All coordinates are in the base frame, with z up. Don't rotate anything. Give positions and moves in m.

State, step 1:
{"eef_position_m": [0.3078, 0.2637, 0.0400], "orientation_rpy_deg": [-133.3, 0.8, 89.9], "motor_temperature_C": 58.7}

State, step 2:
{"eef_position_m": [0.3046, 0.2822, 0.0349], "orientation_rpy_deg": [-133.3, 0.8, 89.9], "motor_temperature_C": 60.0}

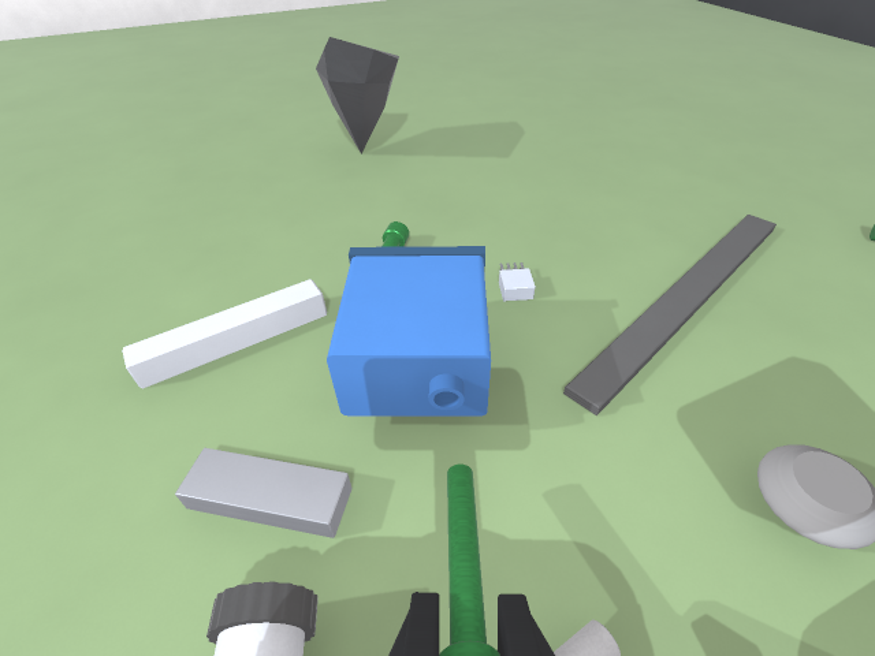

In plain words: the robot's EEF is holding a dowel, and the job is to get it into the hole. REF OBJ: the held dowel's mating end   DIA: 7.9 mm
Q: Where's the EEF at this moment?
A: [0.3046, 0.2822, 0.0349]
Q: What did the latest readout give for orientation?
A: [-133.3, 0.8, 89.9]
